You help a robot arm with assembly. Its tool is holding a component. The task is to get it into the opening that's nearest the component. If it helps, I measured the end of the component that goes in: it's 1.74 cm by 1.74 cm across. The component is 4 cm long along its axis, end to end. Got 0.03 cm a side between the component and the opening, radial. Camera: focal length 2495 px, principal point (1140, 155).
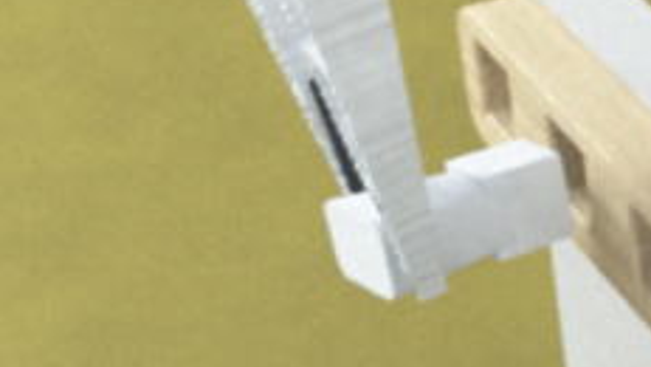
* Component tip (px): (550, 185)
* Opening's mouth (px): (569, 175)
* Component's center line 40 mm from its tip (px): (361, 249)
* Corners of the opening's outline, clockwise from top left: (547, 117), (582, 155), (591, 232), (556, 193)
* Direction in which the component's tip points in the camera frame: [0.78, -0.30, 0.55]
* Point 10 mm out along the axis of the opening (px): (522, 188)
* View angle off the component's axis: 69°
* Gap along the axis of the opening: 5.5 mm
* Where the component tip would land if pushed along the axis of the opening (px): (575, 178)
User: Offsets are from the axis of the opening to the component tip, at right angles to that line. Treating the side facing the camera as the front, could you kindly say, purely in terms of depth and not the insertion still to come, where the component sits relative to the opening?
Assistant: In front of it
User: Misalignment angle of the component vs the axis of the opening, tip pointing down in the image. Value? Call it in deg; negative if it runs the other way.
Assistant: -2
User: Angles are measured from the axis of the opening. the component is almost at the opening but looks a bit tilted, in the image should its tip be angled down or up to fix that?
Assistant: its tip should be angled down.
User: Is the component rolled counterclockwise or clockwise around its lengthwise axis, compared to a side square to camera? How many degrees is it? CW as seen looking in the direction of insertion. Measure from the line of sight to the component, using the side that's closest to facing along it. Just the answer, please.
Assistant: Clockwise, 18°
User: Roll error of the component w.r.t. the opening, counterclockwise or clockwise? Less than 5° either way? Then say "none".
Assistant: Counterclockwise
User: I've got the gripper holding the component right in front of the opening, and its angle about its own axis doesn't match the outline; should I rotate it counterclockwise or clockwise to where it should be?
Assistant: Rotate it 15° clockwise.
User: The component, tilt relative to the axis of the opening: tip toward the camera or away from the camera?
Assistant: Away
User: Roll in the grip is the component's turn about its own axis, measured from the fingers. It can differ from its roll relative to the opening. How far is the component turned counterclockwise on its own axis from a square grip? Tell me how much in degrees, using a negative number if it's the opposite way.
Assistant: 15
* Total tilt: 5°
